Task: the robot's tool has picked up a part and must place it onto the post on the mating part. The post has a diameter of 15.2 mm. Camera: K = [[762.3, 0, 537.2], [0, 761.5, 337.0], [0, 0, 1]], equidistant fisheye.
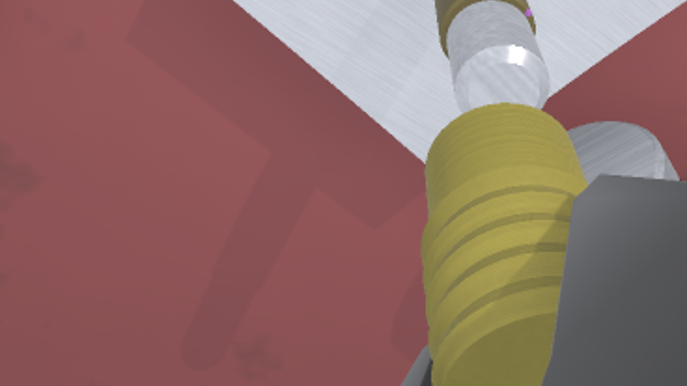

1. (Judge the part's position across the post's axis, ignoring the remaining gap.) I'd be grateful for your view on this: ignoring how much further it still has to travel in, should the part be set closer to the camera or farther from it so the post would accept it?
farther
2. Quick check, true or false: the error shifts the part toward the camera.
True
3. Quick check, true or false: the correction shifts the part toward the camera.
False
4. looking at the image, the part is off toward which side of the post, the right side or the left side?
the left side
